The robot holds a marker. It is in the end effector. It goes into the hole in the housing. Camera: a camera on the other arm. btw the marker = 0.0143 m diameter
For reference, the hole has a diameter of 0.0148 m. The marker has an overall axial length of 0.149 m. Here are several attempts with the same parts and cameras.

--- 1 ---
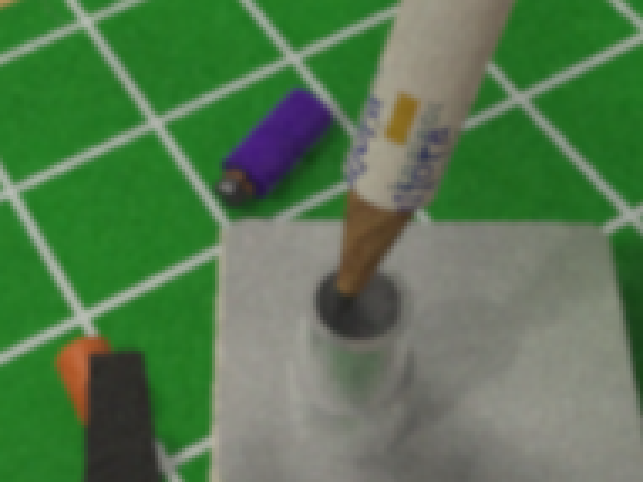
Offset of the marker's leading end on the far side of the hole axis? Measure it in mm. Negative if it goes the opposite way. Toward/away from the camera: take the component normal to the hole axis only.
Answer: -5
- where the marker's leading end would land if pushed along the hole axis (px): (337, 326)
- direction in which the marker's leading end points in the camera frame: [-0.16, 0.77, 0.61]

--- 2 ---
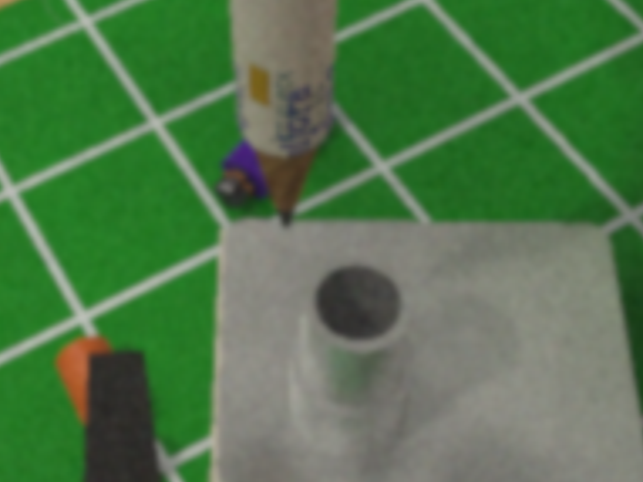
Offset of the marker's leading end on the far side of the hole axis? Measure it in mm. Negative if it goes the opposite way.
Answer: 9
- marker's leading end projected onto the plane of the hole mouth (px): (285, 251)
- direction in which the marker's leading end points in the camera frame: [0.10, 0.59, 0.80]

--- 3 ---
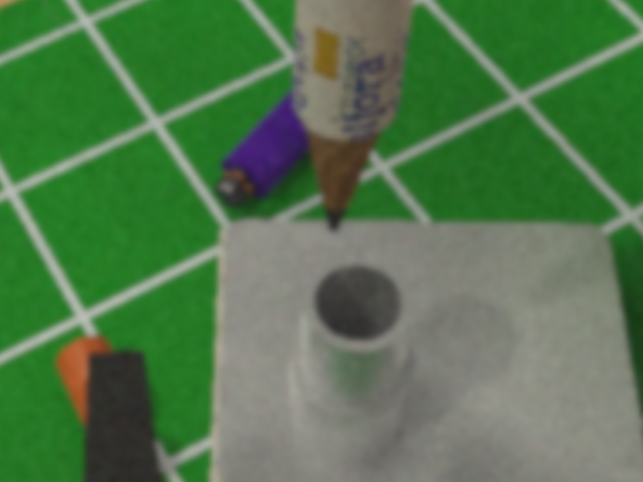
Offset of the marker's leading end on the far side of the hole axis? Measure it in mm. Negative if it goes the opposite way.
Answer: -2
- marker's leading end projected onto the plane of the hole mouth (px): (328, 311)
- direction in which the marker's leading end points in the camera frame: [0.07, 0.62, 0.78]

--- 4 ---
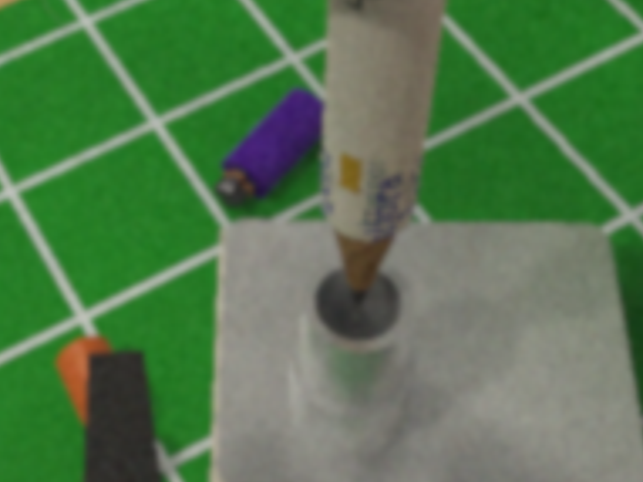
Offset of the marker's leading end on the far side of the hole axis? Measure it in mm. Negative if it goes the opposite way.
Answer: 0
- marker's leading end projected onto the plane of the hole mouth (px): (357, 302)
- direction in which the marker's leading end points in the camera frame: [0.09, 0.60, 0.79]
